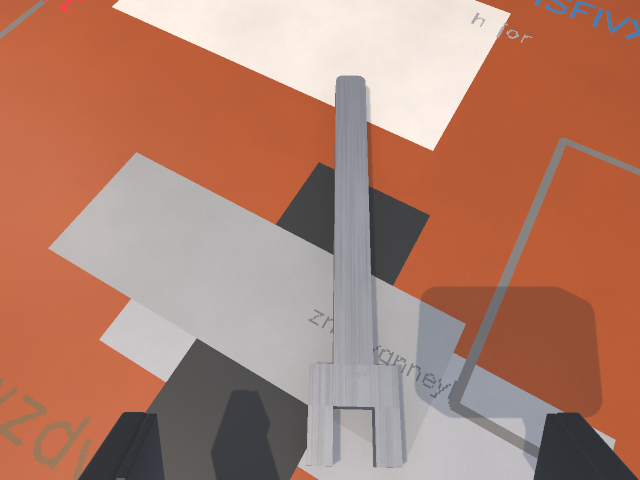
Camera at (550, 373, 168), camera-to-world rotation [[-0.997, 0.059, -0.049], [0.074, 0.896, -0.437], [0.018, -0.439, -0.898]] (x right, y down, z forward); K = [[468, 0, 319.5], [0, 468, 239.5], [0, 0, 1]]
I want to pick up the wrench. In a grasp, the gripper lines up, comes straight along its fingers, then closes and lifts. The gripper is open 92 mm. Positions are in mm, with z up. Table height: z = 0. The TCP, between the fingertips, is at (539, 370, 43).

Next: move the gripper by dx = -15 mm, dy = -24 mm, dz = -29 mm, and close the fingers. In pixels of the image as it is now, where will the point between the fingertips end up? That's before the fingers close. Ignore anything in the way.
(381, 368)

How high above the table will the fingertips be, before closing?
13 mm

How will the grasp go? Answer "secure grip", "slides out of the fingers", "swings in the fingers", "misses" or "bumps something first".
secure grip

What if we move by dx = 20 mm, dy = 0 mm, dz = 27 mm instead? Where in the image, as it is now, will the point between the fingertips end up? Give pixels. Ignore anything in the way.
(259, 453)

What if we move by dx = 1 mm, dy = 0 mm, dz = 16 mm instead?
(352, 448)

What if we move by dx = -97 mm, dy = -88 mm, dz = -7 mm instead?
(598, 153)
